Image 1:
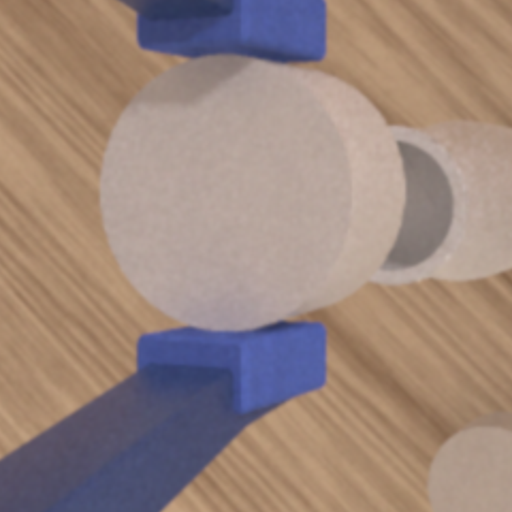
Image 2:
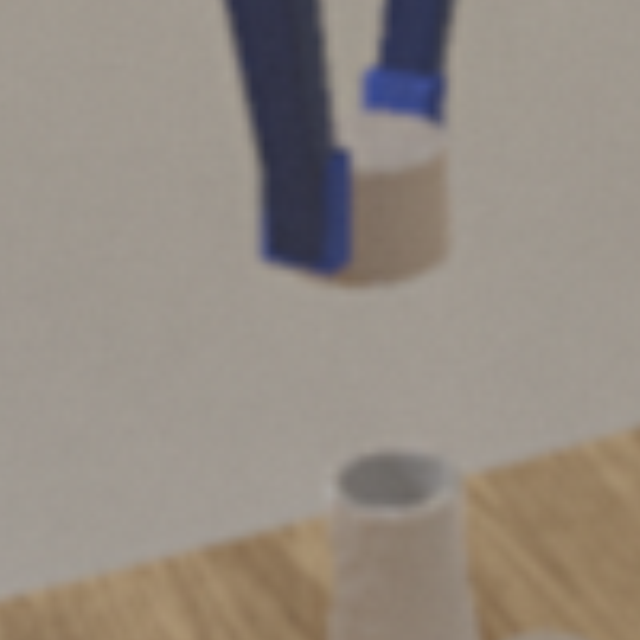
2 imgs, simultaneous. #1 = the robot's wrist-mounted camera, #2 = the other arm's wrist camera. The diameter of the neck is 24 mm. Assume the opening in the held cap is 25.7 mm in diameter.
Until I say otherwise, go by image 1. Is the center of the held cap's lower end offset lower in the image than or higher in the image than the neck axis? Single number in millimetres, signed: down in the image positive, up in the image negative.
-2.7
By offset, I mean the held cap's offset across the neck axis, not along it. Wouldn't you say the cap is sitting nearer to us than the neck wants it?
Yes
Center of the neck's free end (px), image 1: (390, 205)
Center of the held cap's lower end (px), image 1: (288, 189)
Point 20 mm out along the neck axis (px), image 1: (347, 208)
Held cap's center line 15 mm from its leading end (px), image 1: (235, 192)
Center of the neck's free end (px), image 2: (393, 478)
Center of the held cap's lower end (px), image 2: (363, 250)
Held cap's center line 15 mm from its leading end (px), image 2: (358, 163)
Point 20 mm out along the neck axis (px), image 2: (386, 378)
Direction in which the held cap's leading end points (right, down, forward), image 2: [0.08, 0.89, 0.44]
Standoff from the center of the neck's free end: 45.0 mm
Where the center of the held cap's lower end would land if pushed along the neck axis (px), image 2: (381, 485)
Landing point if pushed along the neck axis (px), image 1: (397, 187)
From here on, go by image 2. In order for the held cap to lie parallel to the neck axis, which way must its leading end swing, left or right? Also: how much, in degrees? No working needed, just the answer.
Right, 1°
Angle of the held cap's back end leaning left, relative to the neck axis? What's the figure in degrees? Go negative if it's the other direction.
-1
